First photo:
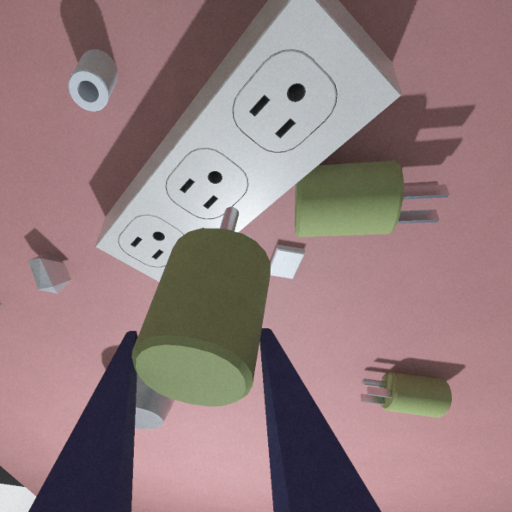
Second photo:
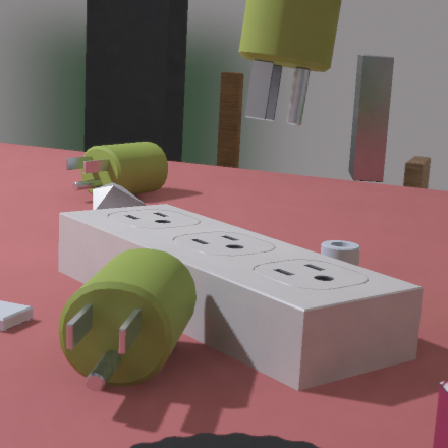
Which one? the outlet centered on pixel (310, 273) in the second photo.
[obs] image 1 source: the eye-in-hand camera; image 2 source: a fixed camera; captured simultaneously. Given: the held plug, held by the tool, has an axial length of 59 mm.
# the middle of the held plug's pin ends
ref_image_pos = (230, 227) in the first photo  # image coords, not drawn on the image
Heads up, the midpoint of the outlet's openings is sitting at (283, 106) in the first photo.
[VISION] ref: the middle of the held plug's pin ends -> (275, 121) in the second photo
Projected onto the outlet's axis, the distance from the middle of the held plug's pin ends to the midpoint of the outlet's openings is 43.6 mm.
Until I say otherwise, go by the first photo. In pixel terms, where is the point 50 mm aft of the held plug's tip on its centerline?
(197, 349)

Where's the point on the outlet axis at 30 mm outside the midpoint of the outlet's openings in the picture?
(283, 157)

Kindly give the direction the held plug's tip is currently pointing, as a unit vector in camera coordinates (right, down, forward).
[0.22, -0.76, 0.60]

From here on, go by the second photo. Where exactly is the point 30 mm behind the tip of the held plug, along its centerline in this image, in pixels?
(290, 25)

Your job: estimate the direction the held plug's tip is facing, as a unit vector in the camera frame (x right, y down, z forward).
[-0.16, 0.98, 0.13]

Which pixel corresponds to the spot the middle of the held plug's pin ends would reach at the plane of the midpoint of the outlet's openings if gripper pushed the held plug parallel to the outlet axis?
(266, 257)

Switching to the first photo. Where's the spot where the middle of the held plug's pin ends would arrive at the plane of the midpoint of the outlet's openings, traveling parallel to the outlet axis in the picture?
(238, 149)

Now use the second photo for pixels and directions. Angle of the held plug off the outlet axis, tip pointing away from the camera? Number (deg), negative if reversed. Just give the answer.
-5.0

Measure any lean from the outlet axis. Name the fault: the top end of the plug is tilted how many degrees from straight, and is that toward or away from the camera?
5.0 degrees away from the camera

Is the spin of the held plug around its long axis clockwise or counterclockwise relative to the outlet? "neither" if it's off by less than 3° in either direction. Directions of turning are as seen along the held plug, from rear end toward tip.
counterclockwise

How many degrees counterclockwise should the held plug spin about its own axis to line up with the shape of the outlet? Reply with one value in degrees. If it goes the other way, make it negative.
-37.4

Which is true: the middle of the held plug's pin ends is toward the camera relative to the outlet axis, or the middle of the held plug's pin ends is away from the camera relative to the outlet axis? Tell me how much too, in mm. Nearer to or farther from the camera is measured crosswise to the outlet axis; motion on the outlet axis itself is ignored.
away, 17.1 mm

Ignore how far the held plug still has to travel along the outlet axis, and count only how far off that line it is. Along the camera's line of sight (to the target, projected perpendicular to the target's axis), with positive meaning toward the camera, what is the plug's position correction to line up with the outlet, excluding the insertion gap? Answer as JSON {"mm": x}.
{"mm": 17.1}
